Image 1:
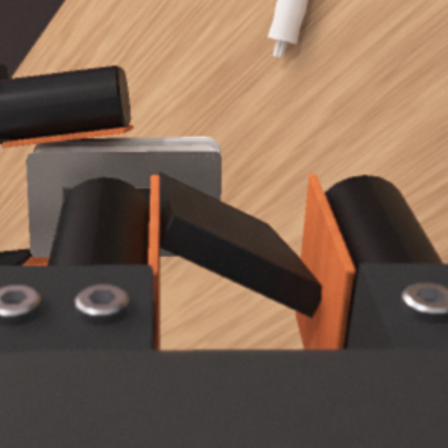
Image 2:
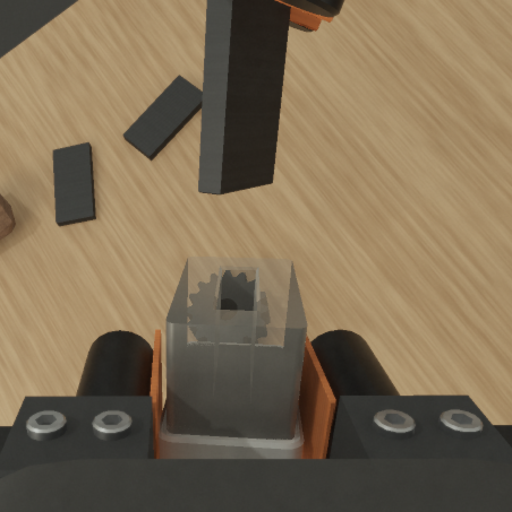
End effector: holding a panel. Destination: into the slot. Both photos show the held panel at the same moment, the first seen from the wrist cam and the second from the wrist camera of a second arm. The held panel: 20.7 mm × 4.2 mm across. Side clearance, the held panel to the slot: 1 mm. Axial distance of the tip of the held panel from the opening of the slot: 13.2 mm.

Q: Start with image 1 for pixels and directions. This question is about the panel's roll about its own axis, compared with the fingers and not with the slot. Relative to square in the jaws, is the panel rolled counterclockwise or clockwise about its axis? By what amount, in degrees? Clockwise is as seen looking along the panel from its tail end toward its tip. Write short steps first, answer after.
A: Across its tip, its midline runs from (203, 219) to (214, 197)
Square in the fingers, that would run from (209, 220) to (209, 196)
So it's rolled about 26° clockwise
Answer: Clockwise, 26°
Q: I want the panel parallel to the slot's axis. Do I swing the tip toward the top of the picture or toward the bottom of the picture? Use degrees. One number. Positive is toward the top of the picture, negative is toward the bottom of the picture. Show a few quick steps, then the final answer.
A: Tip at (209, 208)
30 mm back along its center line: (230, 244)
If it were straight, that would be at (224, 238)
The difference has a component of 5.9 px toward the bottom of the picture
At about 7.33 px/mm, that's 5.9 / 7.33 = 0.8 mm
Its tail end leans asin(0.8 / 30) = 2° that way, so its tip points toward the top of the picture
Answer: -2
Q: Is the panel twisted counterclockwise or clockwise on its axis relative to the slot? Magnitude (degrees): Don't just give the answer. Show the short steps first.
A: Across its tip, its midline runs from (203, 219) to (214, 197)
Matched to the slot, that would run from (209, 220) to (209, 196)
So it's rolled about 26° clockwise
Answer: Clockwise, 26°
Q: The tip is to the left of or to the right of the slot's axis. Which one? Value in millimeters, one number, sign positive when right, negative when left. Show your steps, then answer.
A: Tip at (209, 208), slot at (124, 205)
Gap along the axis ≈ 13.2 mm
Pushed straight in, it lands at (204, 199)
Its miss has a component of 79.8 px right
Scale that way ≈ 5.31 px/mm
Offset = 79.8 / 5.31 = 15.0 mm
Answer: 15.0
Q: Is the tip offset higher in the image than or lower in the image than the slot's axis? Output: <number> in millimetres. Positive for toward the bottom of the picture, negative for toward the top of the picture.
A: -1.1
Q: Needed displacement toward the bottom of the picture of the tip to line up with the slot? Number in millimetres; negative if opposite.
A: 1.1
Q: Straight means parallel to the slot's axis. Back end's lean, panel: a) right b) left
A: a
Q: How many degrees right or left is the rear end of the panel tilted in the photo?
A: 2° right.
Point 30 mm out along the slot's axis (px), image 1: (117, 231)
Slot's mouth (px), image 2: (237, 286)
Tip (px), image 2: (237, 187)
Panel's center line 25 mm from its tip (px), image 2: (250, 20)
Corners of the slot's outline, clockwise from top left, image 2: (222, 266), (256, 267), (257, 309), (215, 308)
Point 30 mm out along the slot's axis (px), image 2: (249, 79)
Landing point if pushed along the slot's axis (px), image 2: (234, 261)
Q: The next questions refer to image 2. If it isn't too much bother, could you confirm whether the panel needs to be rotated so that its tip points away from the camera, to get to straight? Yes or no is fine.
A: Yes
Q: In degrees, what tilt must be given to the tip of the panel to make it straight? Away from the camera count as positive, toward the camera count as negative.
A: +2°
